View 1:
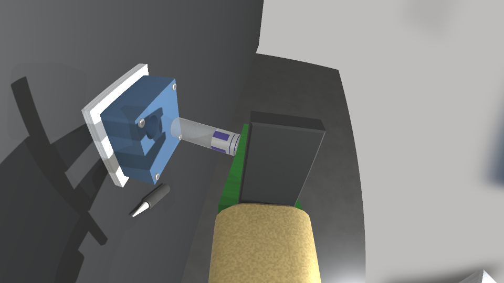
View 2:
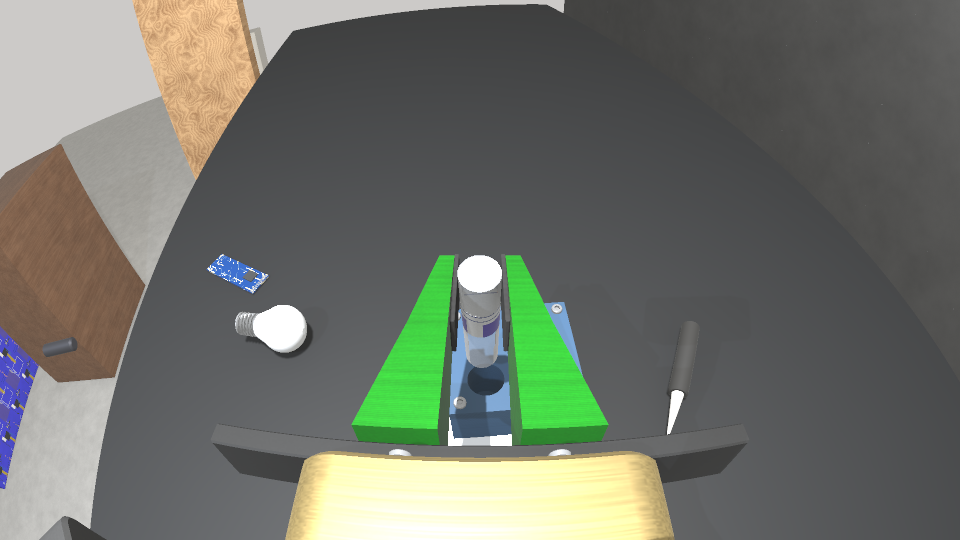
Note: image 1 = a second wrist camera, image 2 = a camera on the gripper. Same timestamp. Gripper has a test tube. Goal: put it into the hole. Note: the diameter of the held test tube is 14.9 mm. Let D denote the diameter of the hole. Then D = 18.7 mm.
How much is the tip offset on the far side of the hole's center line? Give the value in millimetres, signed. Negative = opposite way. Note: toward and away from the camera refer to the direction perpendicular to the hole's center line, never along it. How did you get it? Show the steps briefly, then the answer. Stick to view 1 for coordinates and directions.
View 1: tip at (174, 126), hole at (152, 127)
View 2: tip at (481, 354), hole at (485, 379)
Let g be the gap along the axis, d the offset away from view 1's camera, and s the offset downward in view 1
s ≈ -3.7 mm
In view 1 it looks 16.7 mm out along the axis: 0.88 g + 0.48 d + 0.01 s = 16.7
In view 2 it looks -1.8 mm across the axis (right is positive): 0.61 d + 0.8 s = -1.8
Solving: g = 18.0 mm, d = 1.9 mm
=> 1.9
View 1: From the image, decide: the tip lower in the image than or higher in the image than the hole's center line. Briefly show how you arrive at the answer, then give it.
Tip at (174, 126), hole at (152, 127)
Gap along the axis ≈ 18.0 mm
Pushed straight in, it lands at (154, 122)
Its miss has a component of 4.9 px up in the image
Scale that way ≈ 1.3 px/mm
Offset = 4.9 / 1.3 = 3.8 mm
=> Higher
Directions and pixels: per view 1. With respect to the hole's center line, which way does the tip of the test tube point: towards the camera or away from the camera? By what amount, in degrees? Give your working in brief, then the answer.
If it were straight, the test tube would be seen about 67° from end-on
It's seen about 59° from end-on
Its tail end leans 67 - 59 = 8° towards the camera, so its tip points away from the camera
=> Away, 8°
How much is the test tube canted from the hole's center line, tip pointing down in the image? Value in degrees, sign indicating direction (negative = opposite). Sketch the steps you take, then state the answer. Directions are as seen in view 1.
Tip at (174, 126)
30 mm back along its center line: (210, 137)
If it were straight, that would be at (212, 133)
The difference has a component of 4.1 px down in the image
At about 1.41 px/mm, that's 4.1 / 1.41 = 2.9 mm
Its tail end leans asin(2.9 / 30) = 6° that way, so its tip points up in the image
=> -6
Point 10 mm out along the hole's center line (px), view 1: (163, 129)
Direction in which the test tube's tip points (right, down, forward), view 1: [-0.94, -0.27, 0.18]
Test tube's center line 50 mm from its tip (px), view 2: (480, 301)
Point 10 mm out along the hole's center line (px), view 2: (485, 369)
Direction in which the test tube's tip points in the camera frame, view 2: [0.02, 0.57, 0.82]
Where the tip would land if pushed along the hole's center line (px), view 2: (482, 372)
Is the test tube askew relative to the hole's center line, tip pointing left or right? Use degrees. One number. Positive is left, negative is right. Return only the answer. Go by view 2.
0
